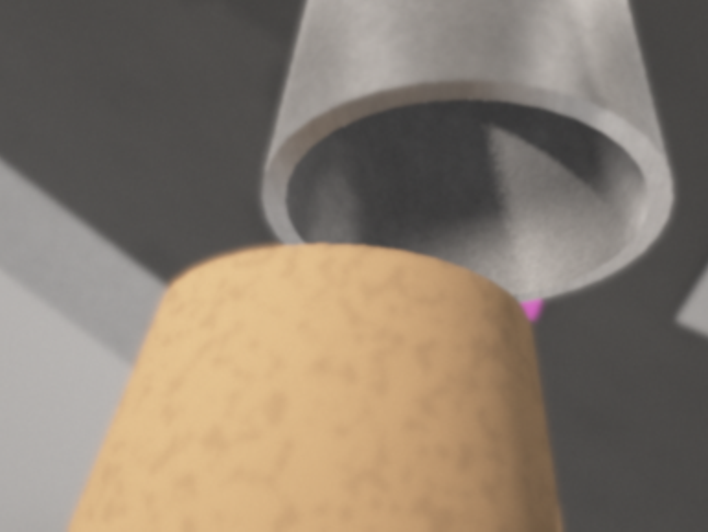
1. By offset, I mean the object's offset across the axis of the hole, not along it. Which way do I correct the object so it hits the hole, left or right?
right
